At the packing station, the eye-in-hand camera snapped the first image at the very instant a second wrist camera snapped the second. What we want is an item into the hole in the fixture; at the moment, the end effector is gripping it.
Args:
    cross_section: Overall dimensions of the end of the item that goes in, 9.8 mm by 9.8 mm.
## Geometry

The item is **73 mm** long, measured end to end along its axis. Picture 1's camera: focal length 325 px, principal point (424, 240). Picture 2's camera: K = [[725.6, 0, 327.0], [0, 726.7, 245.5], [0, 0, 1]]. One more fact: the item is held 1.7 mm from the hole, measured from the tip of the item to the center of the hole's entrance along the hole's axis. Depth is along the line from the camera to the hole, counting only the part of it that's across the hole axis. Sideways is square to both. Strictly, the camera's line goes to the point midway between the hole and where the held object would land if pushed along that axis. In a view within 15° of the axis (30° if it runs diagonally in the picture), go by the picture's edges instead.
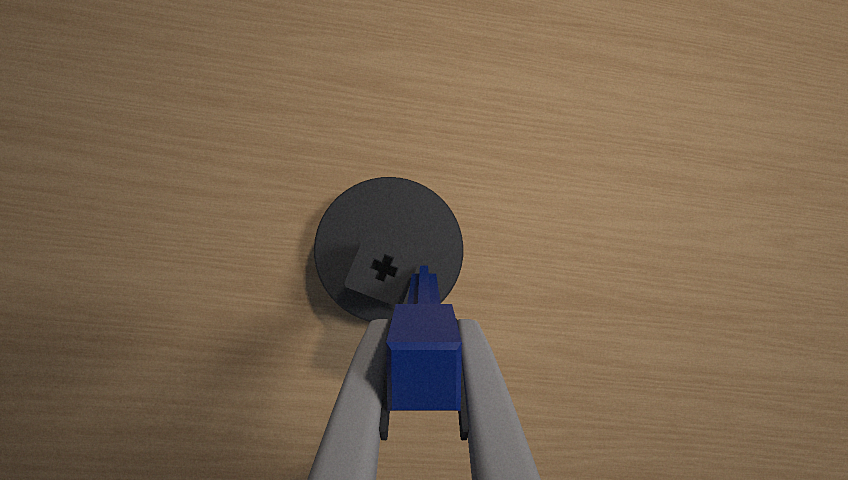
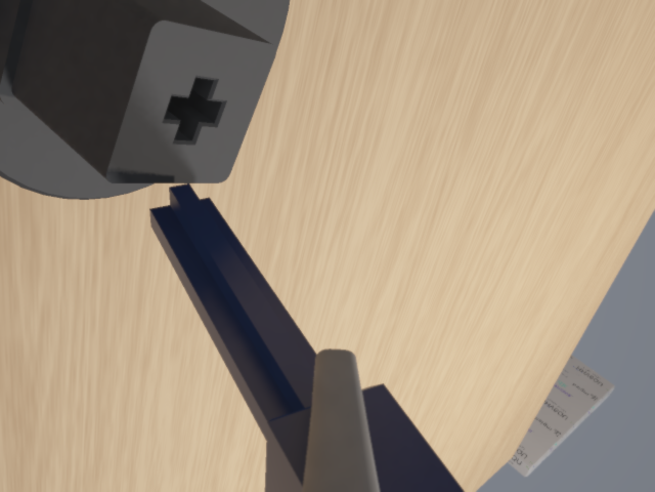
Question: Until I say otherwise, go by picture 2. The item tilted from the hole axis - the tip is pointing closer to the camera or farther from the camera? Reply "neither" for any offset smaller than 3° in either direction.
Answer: Farther

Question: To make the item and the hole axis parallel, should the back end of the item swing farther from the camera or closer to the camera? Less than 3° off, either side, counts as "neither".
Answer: Farther

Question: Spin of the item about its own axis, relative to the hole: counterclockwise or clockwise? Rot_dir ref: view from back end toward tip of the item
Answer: Counterclockwise

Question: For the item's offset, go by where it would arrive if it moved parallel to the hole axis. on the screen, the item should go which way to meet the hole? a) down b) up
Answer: b

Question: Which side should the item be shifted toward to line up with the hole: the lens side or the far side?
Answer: the lens side

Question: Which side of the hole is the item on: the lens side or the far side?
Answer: the far side
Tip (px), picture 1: (423, 277)
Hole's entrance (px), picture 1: (383, 268)
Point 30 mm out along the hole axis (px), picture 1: (382, 260)
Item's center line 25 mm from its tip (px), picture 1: (423, 297)
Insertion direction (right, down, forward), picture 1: [-0.11, 0.17, 0.98]
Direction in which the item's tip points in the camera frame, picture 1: [0.00, -0.14, 0.99]
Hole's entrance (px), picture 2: (195, 111)
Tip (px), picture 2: (179, 210)
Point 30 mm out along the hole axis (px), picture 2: (334, 214)
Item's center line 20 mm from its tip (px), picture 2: (223, 282)
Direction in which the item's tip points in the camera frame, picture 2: [-0.45, -0.54, 0.71]
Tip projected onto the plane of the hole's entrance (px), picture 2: (173, 205)
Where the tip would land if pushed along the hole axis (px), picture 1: (423, 277)

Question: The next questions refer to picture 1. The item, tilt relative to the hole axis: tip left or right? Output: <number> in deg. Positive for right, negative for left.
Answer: +6
